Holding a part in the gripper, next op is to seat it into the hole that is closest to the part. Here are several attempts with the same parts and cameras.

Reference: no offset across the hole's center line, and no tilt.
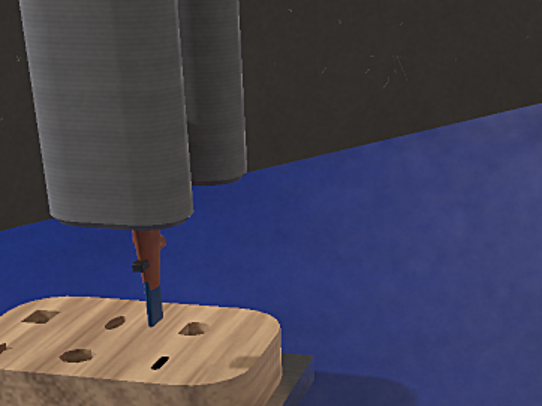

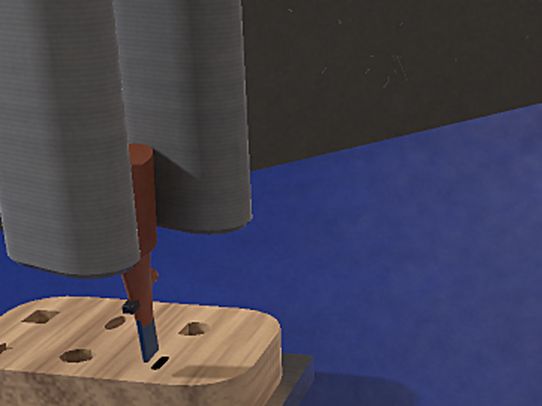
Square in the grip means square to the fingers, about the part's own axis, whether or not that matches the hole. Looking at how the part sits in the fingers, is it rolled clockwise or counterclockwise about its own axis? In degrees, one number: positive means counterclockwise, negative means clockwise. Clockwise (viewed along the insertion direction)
18.4
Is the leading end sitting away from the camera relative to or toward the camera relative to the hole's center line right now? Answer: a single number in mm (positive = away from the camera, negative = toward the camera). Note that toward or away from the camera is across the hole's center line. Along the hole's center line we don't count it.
-3
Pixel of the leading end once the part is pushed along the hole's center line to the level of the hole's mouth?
[152, 371]
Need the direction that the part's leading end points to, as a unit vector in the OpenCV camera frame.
[0.03, 0.81, 0.58]
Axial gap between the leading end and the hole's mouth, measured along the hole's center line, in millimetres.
3 mm

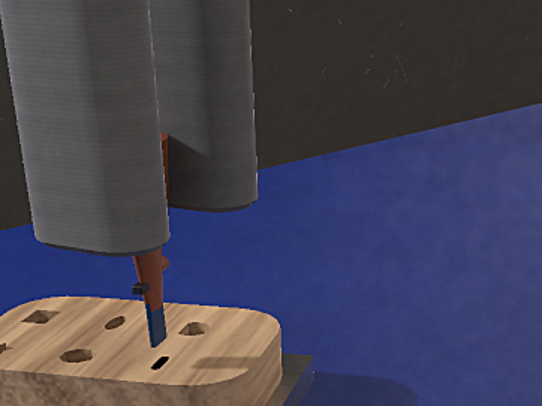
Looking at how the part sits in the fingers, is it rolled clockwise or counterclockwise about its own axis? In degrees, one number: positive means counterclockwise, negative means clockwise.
9.2
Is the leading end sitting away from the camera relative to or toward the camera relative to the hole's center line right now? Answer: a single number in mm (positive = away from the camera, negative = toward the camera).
0
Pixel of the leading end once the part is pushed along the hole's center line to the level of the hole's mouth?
[161, 363]
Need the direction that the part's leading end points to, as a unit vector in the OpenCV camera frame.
[0.02, 0.87, 0.49]
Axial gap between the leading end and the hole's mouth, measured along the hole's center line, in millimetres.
4 mm

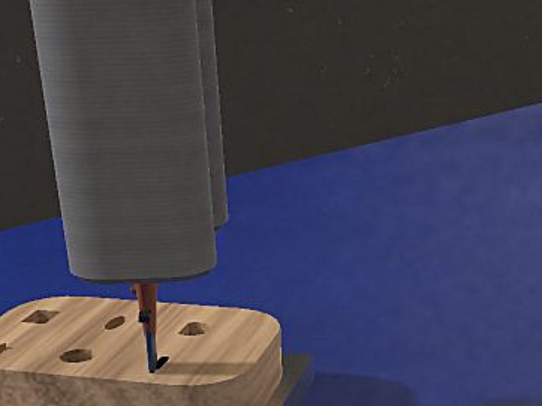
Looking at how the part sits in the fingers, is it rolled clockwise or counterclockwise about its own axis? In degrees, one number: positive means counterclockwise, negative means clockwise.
0.1
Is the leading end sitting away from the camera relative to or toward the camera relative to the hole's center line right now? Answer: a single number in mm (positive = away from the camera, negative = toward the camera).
-2
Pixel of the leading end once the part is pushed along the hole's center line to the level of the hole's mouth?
[153, 368]
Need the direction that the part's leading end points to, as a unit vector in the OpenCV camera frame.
[-0.03, 0.85, 0.53]
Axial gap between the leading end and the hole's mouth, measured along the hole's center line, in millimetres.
0 mm

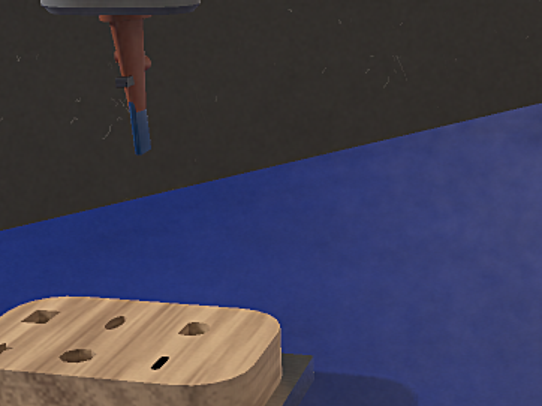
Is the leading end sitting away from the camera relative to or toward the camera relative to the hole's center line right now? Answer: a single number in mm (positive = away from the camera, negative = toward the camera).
2
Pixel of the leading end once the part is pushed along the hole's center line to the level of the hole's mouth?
[164, 359]
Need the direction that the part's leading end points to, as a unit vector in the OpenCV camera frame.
[0.03, 0.88, 0.48]
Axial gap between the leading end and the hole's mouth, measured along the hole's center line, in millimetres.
37 mm

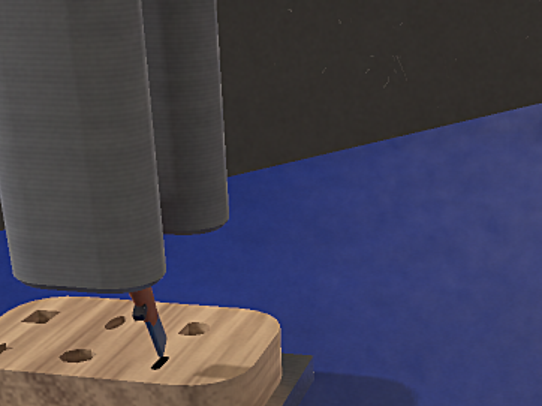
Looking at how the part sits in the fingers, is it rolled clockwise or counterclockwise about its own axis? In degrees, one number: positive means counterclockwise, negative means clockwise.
9.1
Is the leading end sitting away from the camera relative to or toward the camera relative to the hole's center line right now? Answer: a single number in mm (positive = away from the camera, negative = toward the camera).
-3
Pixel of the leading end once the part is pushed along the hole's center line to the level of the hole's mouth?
[165, 370]
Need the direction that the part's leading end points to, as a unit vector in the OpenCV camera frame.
[0.14, 0.65, 0.75]
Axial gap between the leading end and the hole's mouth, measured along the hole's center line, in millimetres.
4 mm

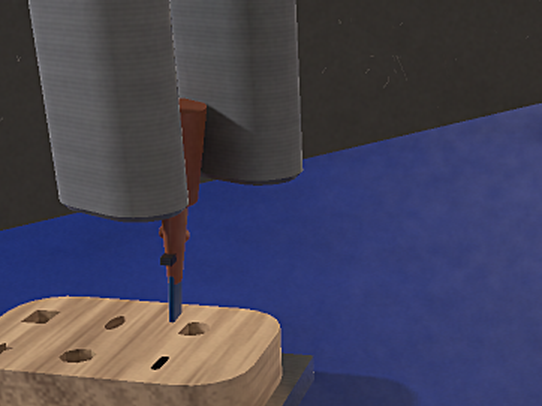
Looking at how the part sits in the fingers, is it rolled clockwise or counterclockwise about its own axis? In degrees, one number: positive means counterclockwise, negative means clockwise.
31.1
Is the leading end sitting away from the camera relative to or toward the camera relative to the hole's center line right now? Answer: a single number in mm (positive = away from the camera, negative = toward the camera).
-4
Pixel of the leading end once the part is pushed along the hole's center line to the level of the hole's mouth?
[180, 370]
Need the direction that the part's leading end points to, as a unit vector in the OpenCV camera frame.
[-0.08, 0.88, 0.48]
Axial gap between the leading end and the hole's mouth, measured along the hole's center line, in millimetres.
10 mm

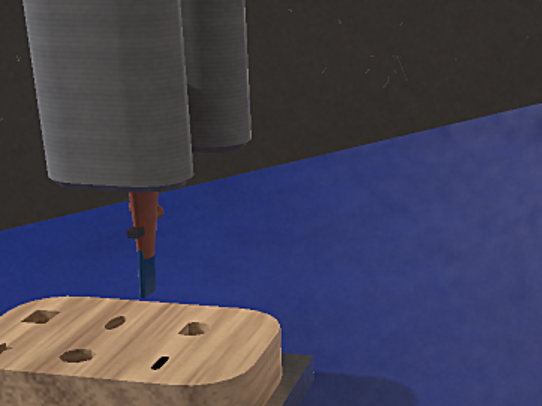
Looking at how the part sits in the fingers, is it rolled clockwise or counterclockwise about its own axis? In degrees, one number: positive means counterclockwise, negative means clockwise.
-0.1
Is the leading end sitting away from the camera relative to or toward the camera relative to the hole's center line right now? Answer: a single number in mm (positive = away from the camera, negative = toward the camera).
-1
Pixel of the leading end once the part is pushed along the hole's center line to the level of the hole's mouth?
[155, 366]
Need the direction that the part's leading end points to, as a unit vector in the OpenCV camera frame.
[-0.05, 0.89, 0.44]
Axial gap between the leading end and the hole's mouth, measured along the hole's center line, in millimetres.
14 mm
